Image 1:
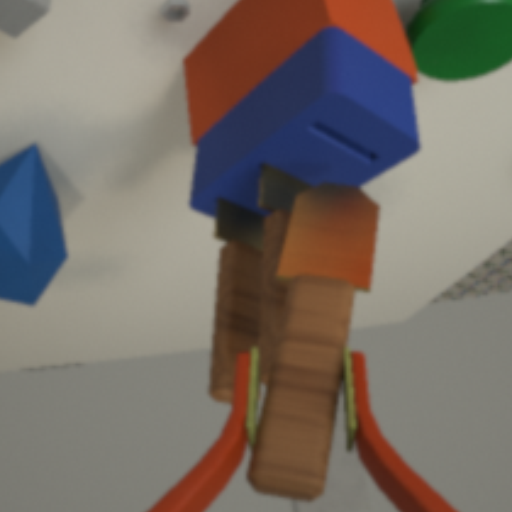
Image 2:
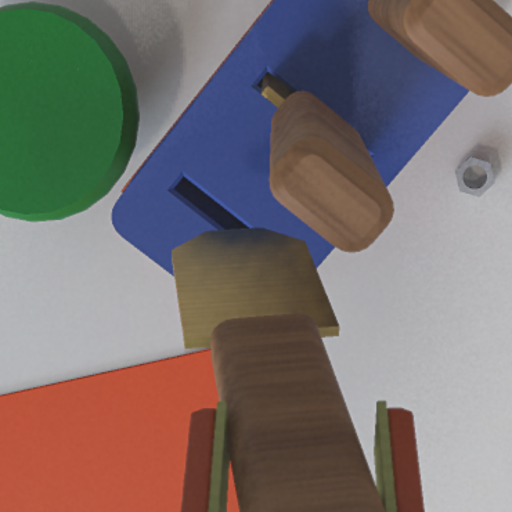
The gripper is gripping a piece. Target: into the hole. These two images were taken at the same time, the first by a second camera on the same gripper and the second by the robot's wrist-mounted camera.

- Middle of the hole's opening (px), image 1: (345, 143)
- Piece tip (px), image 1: (341, 185)
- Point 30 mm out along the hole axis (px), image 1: (348, 224)
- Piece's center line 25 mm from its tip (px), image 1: (330, 245)
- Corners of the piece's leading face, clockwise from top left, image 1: (324, 181), (358, 186), (358, 188), (324, 184)
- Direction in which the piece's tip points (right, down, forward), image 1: [0.18, -0.77, 0.61]
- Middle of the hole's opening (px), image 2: (228, 223)
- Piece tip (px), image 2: (233, 231)
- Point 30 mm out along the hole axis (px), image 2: (221, 262)
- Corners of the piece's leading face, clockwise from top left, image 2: (206, 230), (261, 227), (261, 231), (206, 235)
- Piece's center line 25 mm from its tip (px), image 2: (251, 295)
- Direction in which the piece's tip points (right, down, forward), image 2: [-0.17, -0.47, 0.87]
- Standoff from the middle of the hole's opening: 14.8 mm
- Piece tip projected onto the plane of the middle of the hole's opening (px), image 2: (236, 213)
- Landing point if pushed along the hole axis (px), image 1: (340, 147)

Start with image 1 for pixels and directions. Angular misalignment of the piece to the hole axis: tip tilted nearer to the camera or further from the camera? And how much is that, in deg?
13 deg further

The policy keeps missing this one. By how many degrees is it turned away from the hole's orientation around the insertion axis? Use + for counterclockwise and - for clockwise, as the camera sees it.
40°

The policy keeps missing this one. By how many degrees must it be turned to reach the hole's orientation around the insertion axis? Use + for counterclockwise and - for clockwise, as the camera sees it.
-40°

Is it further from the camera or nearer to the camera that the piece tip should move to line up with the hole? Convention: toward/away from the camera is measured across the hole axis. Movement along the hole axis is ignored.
Nearer

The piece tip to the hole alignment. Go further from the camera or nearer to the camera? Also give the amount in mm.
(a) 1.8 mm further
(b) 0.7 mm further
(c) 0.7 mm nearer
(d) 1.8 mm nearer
d

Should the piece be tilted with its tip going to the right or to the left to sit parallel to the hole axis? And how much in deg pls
8 deg left

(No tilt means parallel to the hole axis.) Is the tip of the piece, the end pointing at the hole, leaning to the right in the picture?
Yes

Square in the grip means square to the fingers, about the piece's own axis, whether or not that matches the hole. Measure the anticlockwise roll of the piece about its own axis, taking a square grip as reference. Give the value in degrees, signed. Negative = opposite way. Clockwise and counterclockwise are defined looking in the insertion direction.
-1

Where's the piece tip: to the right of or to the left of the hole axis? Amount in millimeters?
1.8 mm left

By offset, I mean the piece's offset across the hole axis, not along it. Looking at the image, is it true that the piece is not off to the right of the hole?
Yes

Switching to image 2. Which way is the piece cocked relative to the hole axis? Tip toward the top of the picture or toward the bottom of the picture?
Up

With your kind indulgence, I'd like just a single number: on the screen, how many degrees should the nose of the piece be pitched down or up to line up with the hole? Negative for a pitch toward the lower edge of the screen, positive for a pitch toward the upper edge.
-12°

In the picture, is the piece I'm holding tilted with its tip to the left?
Yes

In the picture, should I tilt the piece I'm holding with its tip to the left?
No
